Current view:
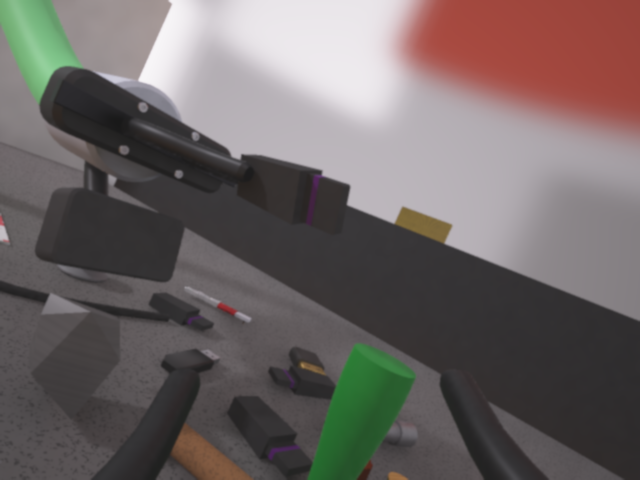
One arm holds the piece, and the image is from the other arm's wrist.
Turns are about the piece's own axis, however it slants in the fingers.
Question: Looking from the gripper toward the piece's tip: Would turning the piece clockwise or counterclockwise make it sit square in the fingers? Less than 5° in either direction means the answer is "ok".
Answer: Counterclockwise

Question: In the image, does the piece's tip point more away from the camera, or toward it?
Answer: Toward

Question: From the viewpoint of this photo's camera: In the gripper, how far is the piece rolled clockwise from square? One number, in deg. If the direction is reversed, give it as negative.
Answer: -22.4

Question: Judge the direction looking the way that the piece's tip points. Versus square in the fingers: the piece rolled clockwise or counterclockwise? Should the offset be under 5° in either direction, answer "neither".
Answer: Clockwise

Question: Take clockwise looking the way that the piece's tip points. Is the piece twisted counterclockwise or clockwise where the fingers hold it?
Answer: Clockwise
